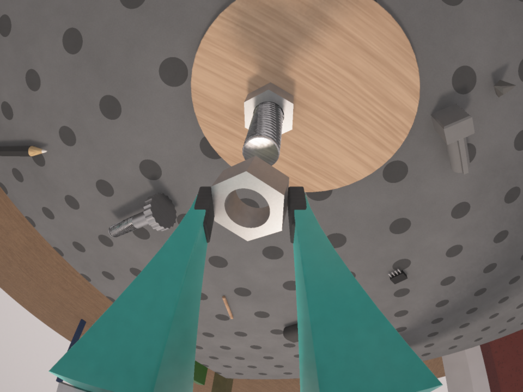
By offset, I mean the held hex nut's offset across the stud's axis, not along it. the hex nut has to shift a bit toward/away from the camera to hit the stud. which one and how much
toward, 8.7 mm

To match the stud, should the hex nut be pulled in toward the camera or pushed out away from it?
Pulled in

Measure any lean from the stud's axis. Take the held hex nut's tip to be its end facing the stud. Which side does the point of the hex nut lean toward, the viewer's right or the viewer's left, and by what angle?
The viewer's right, 8°

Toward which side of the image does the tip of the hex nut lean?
Right

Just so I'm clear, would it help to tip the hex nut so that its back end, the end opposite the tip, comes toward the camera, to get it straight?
No
